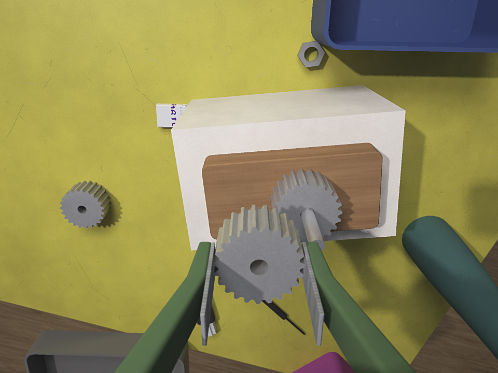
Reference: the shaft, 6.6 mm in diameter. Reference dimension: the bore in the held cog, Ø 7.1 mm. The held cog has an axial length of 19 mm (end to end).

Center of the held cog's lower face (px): x=258, y=241
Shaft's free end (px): x=317, y=246
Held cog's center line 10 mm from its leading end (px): x=258, y=254
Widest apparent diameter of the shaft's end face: 15 px
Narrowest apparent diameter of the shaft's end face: 13 px
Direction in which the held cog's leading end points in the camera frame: [0.01, -0.40, 0.92]
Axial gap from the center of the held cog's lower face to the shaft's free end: 3 mm
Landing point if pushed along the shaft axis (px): x=258, y=238
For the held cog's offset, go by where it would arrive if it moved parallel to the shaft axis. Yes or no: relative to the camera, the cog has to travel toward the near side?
No
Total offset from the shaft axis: 26 mm
